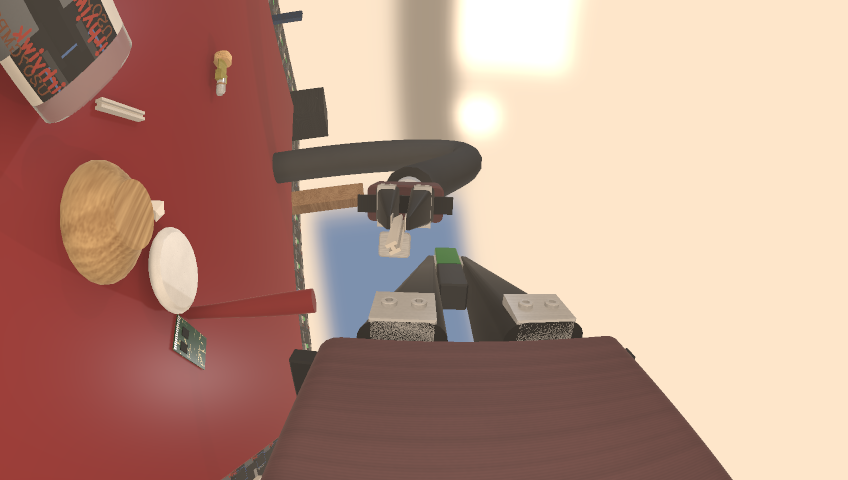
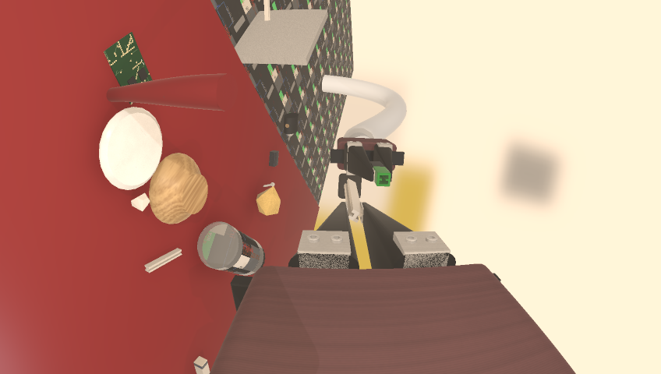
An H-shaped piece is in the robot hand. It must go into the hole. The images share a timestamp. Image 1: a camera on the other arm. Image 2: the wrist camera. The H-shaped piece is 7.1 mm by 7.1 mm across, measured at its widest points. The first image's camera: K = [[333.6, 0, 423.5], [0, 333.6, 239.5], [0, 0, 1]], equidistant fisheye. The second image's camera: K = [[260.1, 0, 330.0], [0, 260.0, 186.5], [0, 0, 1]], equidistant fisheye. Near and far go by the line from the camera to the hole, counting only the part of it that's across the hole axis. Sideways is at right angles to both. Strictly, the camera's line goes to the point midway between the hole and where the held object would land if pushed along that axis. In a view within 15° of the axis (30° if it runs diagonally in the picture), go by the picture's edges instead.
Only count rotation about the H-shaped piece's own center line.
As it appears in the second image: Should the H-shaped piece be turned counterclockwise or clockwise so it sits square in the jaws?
Counterclockwise

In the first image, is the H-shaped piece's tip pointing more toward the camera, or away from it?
Toward

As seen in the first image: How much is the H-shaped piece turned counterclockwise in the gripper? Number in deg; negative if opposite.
+28
